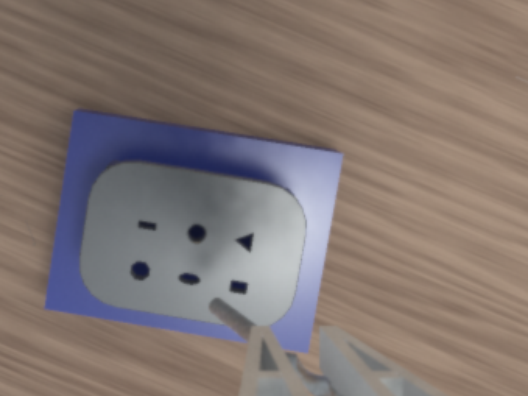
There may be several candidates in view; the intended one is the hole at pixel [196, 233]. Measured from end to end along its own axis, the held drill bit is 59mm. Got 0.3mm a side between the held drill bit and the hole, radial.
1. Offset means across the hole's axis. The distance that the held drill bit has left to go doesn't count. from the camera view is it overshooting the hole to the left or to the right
to the right
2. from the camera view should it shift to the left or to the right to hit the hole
to the left
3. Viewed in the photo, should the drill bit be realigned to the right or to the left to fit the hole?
Left
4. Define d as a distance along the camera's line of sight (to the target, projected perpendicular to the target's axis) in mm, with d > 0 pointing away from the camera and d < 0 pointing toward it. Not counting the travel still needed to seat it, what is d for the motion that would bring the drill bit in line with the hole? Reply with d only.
-15
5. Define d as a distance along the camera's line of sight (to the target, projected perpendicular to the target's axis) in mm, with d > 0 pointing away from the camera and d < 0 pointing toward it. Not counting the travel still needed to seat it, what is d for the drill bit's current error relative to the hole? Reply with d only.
15
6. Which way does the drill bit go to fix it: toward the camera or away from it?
Toward the camera, 15 mm.
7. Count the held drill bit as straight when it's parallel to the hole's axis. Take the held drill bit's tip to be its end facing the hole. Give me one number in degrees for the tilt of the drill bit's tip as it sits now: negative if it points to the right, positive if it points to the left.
+22°
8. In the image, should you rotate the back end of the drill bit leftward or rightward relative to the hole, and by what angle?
Leftward, 22°
